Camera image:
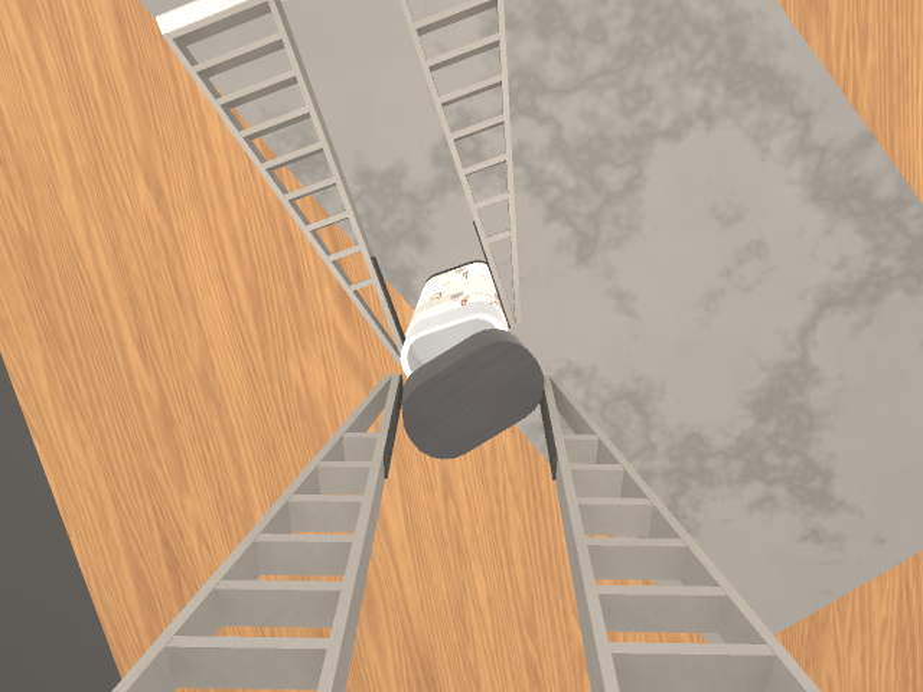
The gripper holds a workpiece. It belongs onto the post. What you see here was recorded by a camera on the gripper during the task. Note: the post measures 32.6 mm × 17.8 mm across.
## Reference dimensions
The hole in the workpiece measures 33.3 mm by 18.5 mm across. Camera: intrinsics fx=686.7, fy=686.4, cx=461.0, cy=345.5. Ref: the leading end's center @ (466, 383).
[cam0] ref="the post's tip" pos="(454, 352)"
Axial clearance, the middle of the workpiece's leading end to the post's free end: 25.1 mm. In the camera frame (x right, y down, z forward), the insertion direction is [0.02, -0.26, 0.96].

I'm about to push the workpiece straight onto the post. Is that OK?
No. Tilt the workpiece's tail end 7° left and 2° away from the camera, pivoting on its leading end. Roll it 11° clockwise, as seen from its tail end. Shift the workpiece 3.8 mm left and 1.2 mm towards the camera. Then guide it straight on.
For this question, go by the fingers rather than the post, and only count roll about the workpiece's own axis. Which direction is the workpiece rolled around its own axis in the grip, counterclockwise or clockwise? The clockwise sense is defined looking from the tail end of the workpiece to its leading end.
Counterclockwise
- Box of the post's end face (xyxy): [400, 314, 509, 388]
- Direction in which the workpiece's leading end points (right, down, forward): [-0.11, -0.23, 0.97]
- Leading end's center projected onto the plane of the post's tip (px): (467, 356)
